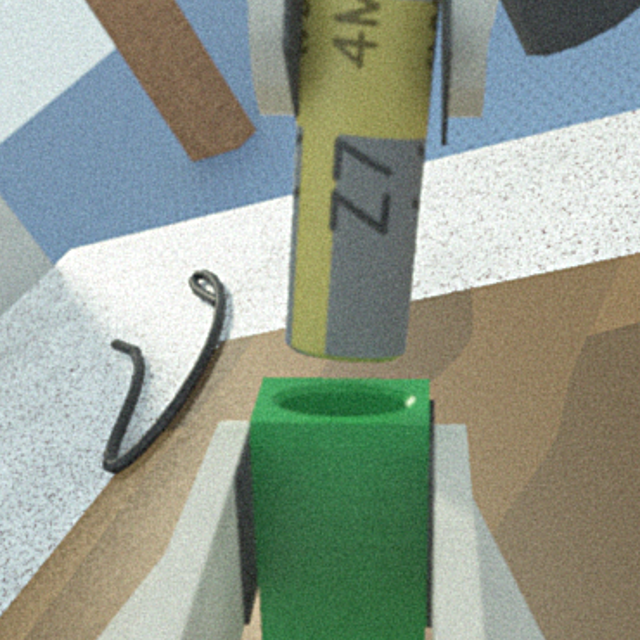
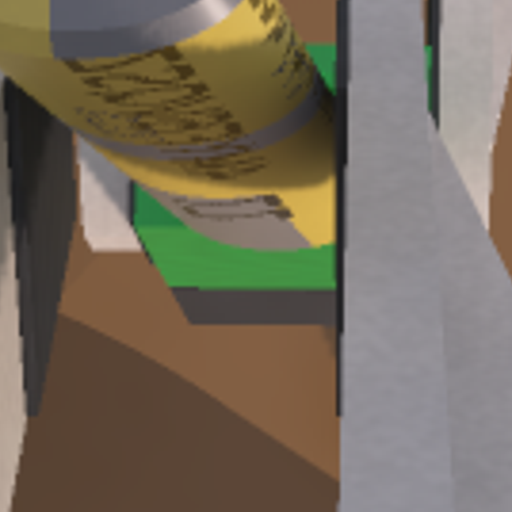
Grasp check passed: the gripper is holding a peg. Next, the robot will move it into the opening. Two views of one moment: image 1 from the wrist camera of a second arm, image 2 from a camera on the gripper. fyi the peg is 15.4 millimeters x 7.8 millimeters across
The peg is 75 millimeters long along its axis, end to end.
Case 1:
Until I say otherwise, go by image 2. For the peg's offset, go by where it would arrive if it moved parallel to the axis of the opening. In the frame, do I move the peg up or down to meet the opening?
up
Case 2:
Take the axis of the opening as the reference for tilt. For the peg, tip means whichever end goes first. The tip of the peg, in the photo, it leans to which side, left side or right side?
right
